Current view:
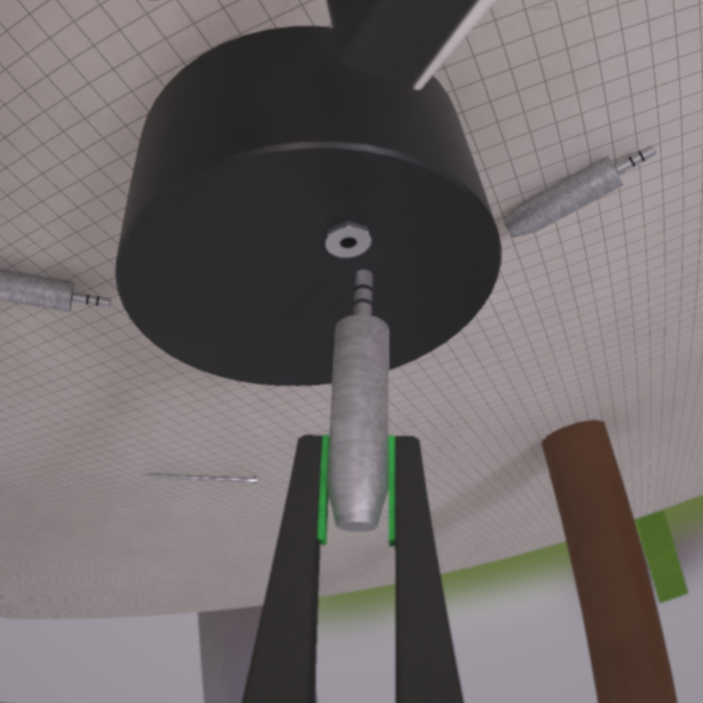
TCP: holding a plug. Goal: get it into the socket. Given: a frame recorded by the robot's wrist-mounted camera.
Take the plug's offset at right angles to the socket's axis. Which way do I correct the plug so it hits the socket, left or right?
left

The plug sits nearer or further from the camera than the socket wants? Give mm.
Further, 3.9 mm.

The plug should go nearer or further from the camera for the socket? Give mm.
Nearer, 3.9 mm.

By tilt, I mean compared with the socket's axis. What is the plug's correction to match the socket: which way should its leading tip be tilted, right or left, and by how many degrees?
Left, 8.3 degrees
